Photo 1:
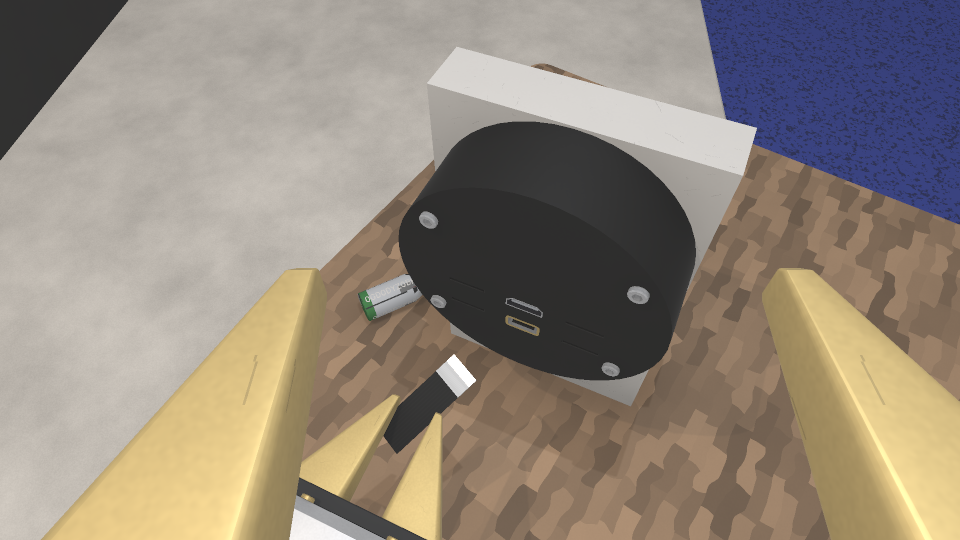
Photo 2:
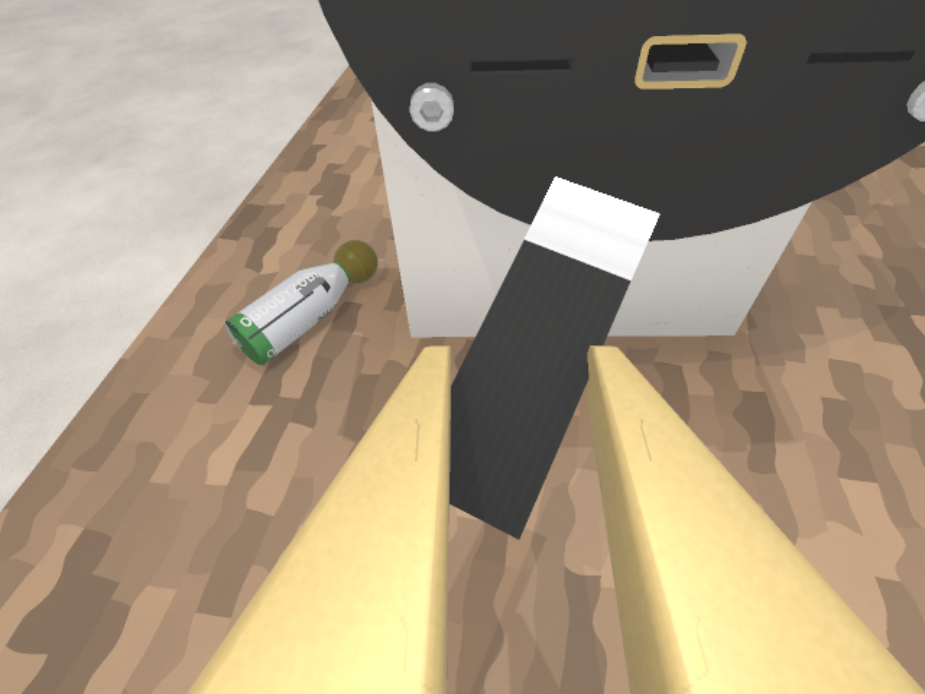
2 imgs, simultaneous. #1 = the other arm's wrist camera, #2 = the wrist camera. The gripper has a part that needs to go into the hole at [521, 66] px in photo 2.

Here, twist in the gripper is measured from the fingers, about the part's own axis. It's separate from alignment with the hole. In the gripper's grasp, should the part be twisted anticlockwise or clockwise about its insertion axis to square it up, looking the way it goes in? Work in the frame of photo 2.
Clockwise
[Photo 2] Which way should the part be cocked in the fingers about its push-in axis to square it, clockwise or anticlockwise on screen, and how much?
clockwise, 5°
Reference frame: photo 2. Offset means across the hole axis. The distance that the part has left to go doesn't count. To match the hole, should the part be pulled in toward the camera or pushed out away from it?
Pulled in
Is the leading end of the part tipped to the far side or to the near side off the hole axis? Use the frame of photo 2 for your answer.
Near side
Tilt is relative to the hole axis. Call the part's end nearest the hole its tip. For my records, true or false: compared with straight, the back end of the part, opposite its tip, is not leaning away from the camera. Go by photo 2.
False
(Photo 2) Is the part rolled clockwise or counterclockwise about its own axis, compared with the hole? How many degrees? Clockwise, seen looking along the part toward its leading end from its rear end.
Clockwise, 3°
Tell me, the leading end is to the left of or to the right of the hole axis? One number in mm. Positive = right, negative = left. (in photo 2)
+8
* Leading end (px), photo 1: (465, 367)
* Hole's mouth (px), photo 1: (467, 304)
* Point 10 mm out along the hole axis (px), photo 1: (457, 323)
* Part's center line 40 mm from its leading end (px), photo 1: (392, 435)
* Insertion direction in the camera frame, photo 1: [0.42, -0.74, 0.53]
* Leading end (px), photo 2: (605, 196)
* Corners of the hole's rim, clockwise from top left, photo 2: (471, 63), (571, 60), (570, 70), (471, 72)
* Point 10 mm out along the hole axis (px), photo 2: (524, 97)
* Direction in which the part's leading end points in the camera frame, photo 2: [0.44, -0.87, 0.22]
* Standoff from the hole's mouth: 24 mm
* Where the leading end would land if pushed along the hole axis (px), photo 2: (582, 109)
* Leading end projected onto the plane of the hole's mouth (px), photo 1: (489, 321)
